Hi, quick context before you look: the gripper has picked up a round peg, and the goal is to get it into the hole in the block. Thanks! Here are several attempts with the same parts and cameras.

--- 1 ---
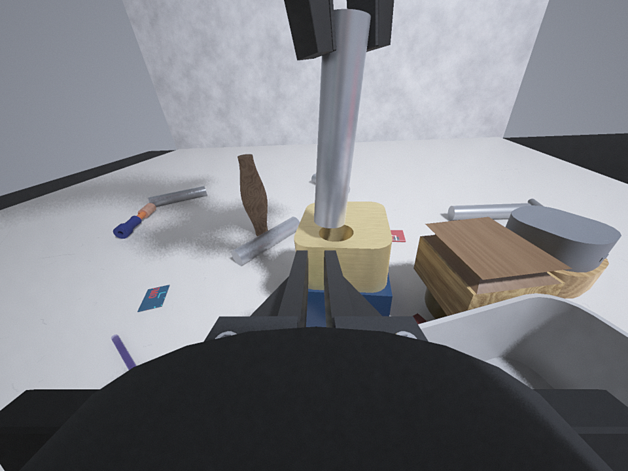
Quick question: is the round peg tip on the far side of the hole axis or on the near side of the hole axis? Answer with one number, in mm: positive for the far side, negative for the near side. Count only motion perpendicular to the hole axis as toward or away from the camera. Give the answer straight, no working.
-2

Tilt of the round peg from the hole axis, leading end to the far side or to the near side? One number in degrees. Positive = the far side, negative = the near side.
-1

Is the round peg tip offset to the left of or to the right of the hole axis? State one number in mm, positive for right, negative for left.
-4

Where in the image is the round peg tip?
(329,220)

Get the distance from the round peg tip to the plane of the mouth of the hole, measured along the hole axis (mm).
9

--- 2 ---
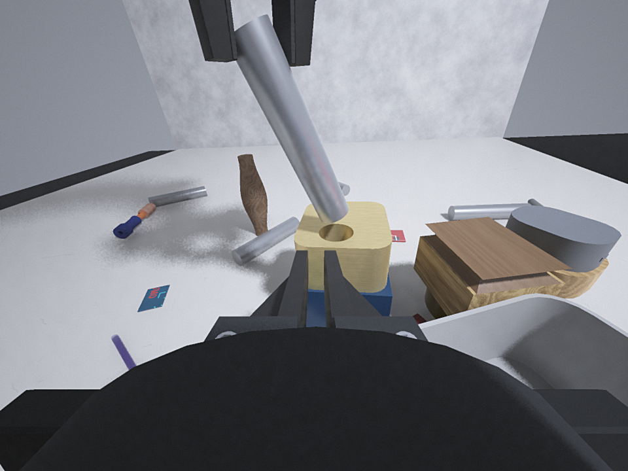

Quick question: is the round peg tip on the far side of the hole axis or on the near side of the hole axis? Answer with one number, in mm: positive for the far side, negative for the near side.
2

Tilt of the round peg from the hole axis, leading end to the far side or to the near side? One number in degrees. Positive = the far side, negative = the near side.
8

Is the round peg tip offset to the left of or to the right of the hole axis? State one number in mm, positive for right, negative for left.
-1

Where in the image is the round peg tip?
(334,213)

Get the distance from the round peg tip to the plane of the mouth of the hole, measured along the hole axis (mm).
13

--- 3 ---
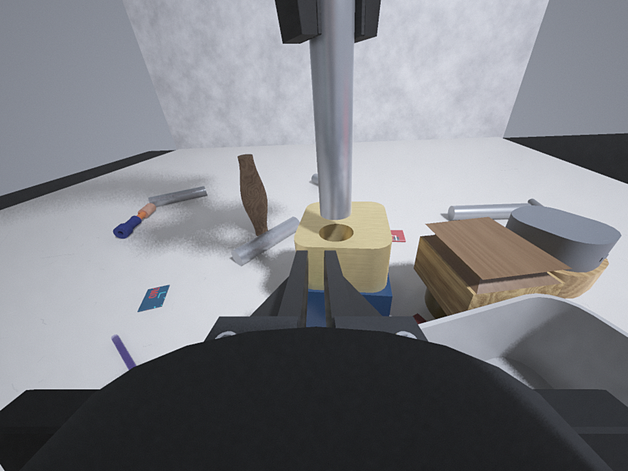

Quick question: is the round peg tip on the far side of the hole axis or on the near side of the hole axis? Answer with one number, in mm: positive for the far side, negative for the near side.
0

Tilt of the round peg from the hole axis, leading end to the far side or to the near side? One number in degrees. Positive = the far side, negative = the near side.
0

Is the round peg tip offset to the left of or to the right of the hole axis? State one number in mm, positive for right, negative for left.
0

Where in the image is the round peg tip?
(335,212)

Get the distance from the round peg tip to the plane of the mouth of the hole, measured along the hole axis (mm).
14

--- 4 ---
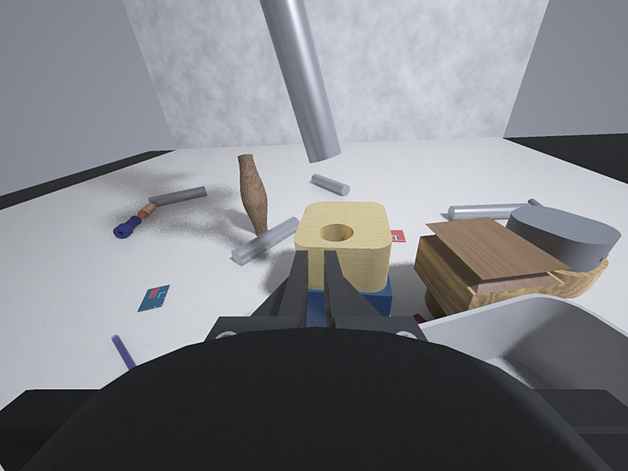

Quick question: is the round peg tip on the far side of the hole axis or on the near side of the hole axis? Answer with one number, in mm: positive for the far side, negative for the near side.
8

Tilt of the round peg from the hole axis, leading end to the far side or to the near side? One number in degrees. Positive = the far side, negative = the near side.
-6

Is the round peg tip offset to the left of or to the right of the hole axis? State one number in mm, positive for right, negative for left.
-5

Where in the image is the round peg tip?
(325,157)

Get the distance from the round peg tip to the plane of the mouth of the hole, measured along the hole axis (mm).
44

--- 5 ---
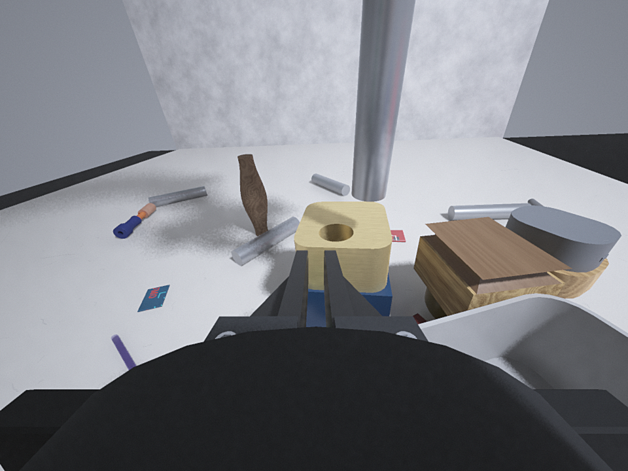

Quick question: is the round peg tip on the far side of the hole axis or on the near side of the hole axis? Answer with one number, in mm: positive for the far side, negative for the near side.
-2

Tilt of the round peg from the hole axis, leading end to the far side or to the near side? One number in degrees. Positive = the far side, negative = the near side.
3

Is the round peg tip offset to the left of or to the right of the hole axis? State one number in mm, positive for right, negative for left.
19

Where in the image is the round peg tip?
(368,194)

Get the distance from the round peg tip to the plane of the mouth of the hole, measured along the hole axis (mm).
26

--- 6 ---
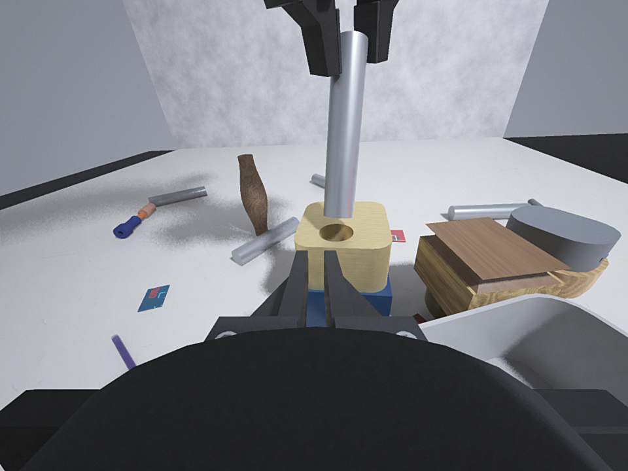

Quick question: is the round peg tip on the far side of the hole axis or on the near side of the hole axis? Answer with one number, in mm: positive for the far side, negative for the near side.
3

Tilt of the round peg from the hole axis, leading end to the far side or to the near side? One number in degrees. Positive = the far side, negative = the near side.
-18

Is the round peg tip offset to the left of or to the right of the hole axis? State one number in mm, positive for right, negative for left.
2

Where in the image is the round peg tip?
(338,215)

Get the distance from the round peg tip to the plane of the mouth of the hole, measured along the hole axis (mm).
10

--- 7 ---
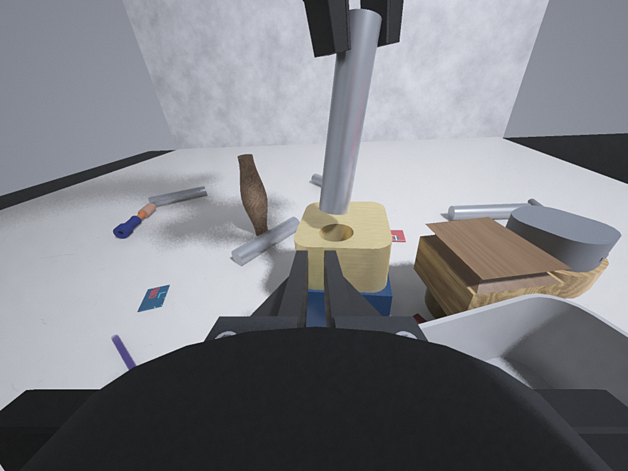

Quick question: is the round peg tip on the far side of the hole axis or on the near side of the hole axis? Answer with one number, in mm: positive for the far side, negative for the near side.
6

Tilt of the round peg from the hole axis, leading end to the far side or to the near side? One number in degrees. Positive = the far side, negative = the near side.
-7

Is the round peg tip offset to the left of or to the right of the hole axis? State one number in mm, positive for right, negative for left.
-1

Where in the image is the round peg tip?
(333,209)

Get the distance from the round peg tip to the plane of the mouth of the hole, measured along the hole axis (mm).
13

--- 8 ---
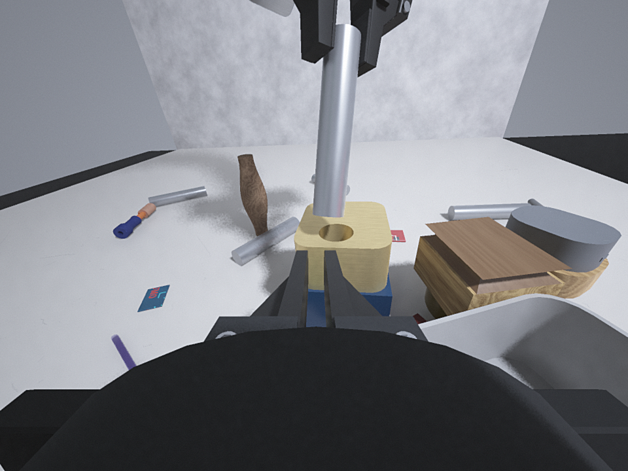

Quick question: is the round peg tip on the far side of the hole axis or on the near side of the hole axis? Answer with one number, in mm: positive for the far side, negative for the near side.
-3

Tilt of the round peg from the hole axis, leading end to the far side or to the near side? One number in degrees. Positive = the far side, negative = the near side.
-21

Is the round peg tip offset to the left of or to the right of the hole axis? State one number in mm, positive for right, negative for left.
-4

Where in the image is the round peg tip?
(328,215)

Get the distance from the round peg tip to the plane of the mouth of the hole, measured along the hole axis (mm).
13
